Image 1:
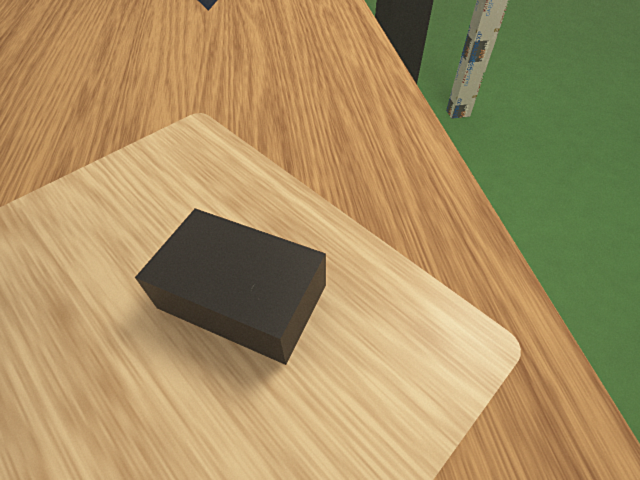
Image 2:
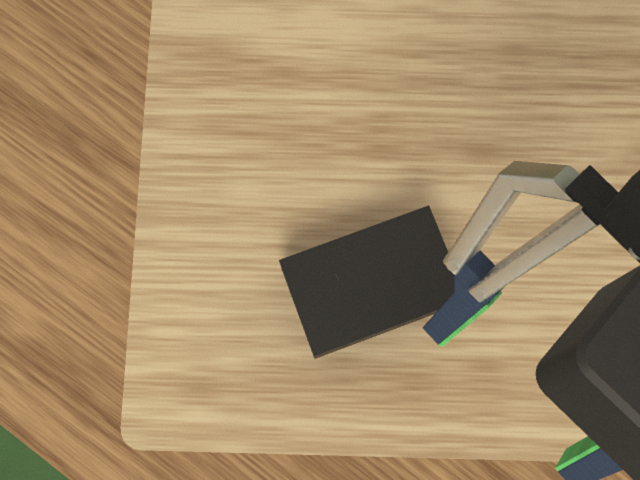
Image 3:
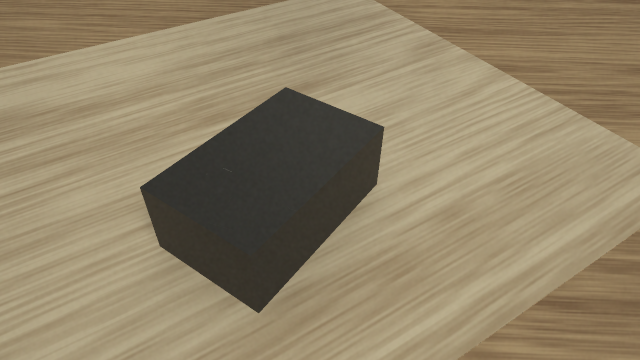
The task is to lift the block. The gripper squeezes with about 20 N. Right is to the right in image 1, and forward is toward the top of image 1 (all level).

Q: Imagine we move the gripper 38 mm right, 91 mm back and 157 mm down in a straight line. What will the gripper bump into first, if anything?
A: The block
